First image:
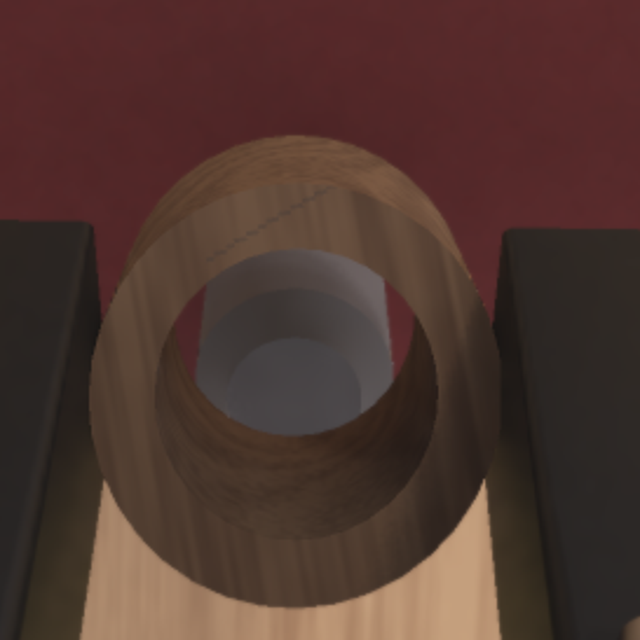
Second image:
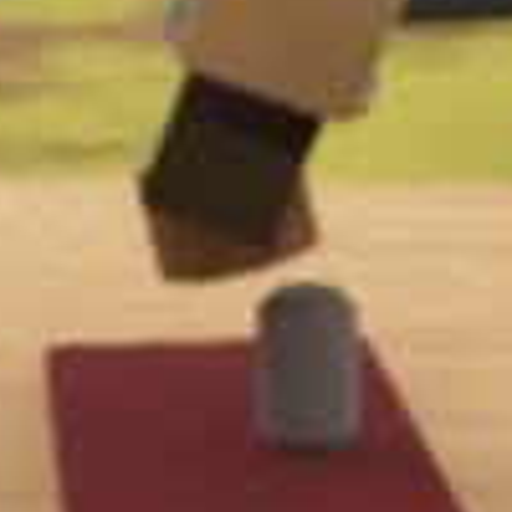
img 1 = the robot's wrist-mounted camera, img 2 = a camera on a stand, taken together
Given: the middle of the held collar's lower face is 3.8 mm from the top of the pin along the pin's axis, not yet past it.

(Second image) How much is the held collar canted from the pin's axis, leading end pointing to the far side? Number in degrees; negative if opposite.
-1
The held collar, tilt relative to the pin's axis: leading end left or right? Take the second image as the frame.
Right
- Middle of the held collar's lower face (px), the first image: (294, 312)
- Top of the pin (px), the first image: (294, 399)
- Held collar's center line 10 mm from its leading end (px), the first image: (296, 373)
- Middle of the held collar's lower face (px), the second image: (241, 258)
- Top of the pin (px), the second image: (307, 290)
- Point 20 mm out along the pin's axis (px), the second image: (308, 124)
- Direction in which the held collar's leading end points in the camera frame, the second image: [0.23, 0.95, 0.19]
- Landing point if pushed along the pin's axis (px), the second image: (241, 289)
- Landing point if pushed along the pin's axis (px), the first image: (295, 277)
